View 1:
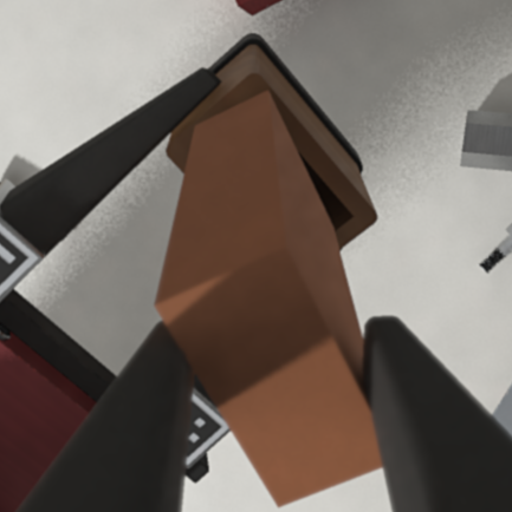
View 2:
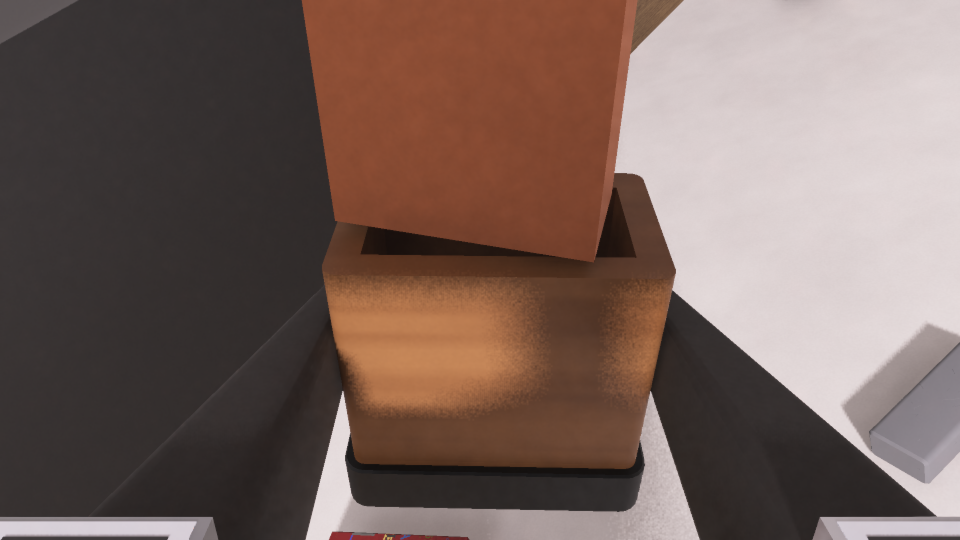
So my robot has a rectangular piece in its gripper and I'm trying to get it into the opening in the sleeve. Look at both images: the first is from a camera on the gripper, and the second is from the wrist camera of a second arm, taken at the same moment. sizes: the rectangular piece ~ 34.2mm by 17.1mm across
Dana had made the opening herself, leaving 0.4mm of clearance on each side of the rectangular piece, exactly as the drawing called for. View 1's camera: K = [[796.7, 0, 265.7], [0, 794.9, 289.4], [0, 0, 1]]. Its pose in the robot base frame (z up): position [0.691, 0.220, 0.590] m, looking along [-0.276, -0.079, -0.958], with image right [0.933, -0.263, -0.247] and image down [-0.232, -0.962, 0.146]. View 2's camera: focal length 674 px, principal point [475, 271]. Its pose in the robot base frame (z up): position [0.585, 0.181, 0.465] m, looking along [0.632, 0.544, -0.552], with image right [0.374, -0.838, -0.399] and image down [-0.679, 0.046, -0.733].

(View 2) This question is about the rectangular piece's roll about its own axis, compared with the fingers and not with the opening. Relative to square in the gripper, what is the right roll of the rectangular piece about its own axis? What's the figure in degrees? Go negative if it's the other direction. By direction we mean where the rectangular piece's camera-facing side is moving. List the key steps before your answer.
Across its tip, its midline runs from [361, 189] to [603, 225]
Square in the fingers, that would run from [391, 168] to [582, 254]
So it's rolled about 25° right
So: 25
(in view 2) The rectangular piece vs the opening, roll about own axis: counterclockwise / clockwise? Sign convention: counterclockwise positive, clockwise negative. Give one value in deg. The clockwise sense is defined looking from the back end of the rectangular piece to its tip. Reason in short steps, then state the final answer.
Across its tip, its midline runs from [361, 189] to [603, 225]
Matched to the opening, that would run from [352, 205] to [603, 208]
So it's rolled about 15° clockwise
So: -15
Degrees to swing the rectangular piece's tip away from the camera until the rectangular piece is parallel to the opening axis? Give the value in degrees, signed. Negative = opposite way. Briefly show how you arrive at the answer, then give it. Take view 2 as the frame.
If it were straight, the rectangular piece would be seen about 59° from end-on
It's seen about 59° from end-on
Its back end leans 59 - 59 = 0°
So: 0
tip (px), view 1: [266, 178]
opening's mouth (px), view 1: [274, 185]
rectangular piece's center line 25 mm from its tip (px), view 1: [269, 219]
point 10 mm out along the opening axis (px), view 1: [275, 200]
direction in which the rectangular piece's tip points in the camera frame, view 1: [-0.02, -0.44, 0.90]
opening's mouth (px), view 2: [497, 218]
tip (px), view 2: [477, 206]
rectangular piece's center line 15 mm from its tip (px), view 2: [477, 101]
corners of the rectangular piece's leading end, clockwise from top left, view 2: [384, 162], [611, 193], [594, 262], [335, 220]
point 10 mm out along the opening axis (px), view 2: [499, 152]
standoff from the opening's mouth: 1.7 mm
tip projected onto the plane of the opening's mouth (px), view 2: [477, 217]
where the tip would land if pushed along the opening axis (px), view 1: [266, 175]
